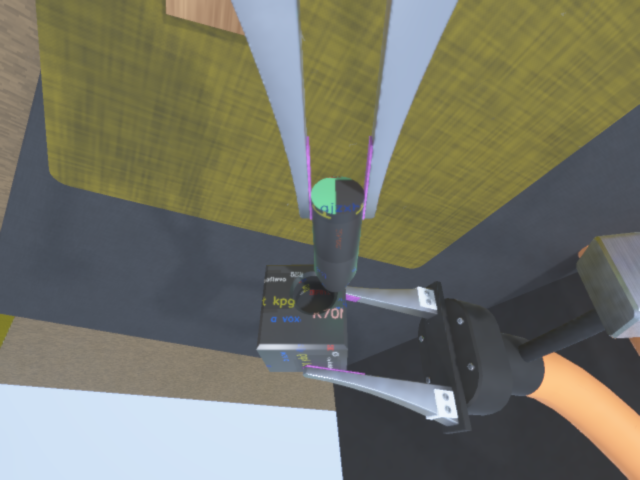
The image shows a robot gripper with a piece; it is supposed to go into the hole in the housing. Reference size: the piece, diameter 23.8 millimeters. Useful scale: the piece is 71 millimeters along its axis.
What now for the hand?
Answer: Swing the piece's rear end 4° towards the camera, pivoting on its tip. Shift the piece 13.2 mm left and 6.3 mm towards the camera. Then guide it straight in.

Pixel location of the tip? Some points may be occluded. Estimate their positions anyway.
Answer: [335, 280]

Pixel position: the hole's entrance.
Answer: [313, 292]

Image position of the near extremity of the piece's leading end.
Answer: [336, 292]

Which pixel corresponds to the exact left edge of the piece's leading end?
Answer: [321, 281]

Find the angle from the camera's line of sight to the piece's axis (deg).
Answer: 32°

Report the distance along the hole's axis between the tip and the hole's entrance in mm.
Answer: 0.7 mm

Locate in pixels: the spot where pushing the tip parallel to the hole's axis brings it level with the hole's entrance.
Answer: [335, 281]
